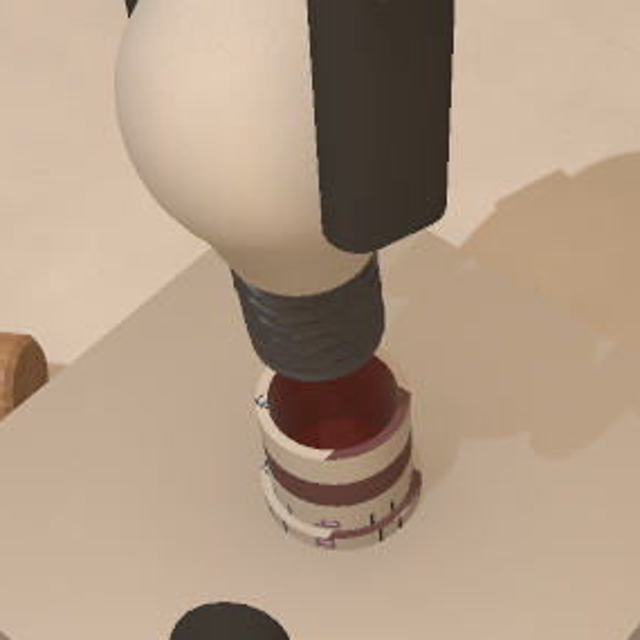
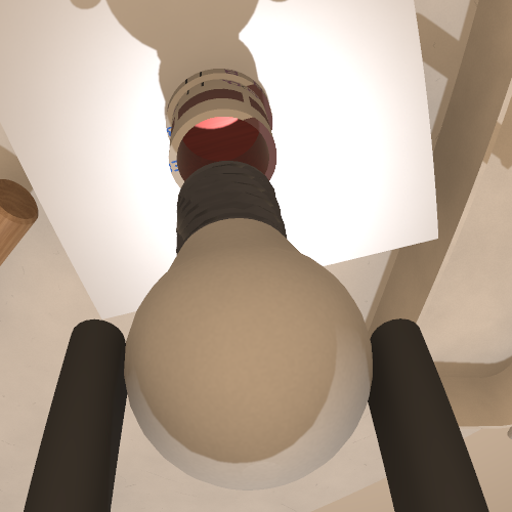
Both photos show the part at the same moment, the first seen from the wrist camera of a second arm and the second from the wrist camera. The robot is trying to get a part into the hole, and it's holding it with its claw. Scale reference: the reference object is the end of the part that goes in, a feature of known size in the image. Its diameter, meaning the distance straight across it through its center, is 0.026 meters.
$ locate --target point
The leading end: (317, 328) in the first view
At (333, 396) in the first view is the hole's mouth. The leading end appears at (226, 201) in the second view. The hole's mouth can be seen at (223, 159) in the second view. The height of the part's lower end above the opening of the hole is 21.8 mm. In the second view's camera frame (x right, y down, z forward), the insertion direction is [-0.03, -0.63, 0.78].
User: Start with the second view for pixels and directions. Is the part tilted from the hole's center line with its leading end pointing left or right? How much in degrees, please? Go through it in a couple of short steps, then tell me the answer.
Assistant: Leading end at (226, 201)
50 mm back along its center line: (245, 347)
If it were straight, that would be at (238, 337)
The difference has a component of 6.7 px right
At about 5.31 px/mm, that's 6.7 / 5.31 = 1.3 mm
Its tail end leans asin(1.3 / 50) = 1° that way, so its leading end points left
Answer: Left, 1°
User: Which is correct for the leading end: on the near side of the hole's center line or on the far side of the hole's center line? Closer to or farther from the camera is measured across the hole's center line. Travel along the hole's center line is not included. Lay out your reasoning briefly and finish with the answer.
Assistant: The second view: leading end at (226, 201), hole at (223, 159)
The first view: leading end at (317, 328), hole at (333, 396)
Let g be the gap along the axis, d the offset away from the second view's camera, and s the offset to the right in the second view
s ≈ -0.3 mm
In the second view it looks 10.9 mm out along the axis: 0.44 g + 0.9 d = 10.9
In the first view it looks 12.7 mm out along the axis: 0.6 g - 0.43 d - 0.67 s = 12.7
Solving: g = 21.9 mm, d = 1.4 mm
Answer: Far side
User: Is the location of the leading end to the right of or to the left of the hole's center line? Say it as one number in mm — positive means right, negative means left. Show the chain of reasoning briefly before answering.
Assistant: Leading end at (226, 201), hole at (223, 159)
Gap along the axis ≈ 21.8 mm
Pushed straight in, it lands at (222, 163)
Its miss has a component of 0.9 px left
Scale that way ≈ 3.48 px/mm
Offset = 0.9 / 3.48 = 0.3 mm
Answer: -0.3
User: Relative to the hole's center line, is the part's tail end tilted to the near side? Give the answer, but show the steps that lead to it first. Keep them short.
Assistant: If it were straight, the part would be seen about 30° from end-on
It's seen about 34° from end-on
Its tail end leans 34 - 30 = 4° to the far side, so its leading end points to the near side
Answer: No
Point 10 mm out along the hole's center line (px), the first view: (329, 365)
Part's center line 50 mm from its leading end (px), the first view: (280, 126)
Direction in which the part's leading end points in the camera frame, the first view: [0.00, 0.46, 0.89]
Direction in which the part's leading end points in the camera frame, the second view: [-0.06, -0.67, 0.74]
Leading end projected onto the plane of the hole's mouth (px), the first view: (326, 399)
